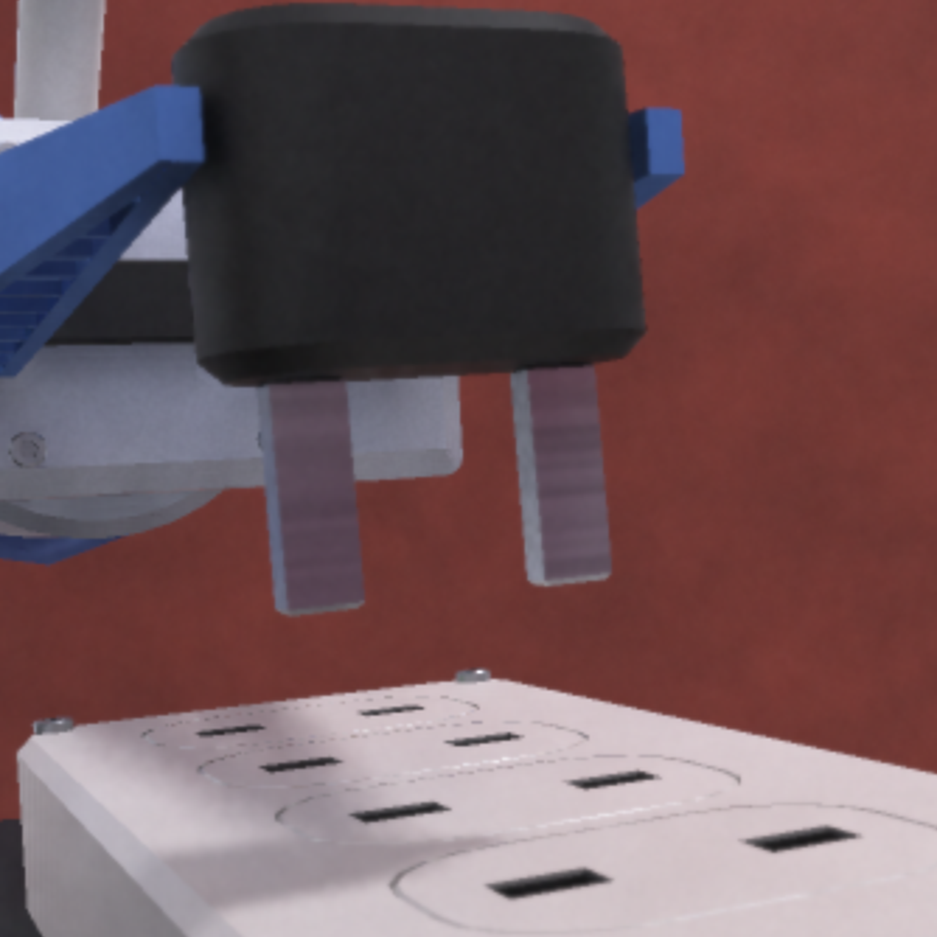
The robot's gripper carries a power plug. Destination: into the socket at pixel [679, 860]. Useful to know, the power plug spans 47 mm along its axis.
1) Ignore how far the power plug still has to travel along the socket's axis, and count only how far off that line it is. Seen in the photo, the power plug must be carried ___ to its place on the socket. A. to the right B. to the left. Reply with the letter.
A
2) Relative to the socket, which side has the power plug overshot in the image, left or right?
Left
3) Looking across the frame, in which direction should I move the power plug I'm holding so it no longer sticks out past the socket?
To the right.
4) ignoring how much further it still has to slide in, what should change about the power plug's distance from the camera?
make it closer
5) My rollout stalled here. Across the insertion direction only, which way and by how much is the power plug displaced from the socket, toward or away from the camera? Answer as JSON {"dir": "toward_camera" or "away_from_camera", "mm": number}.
{"dir": "away_from_camera", "mm": 11.1}
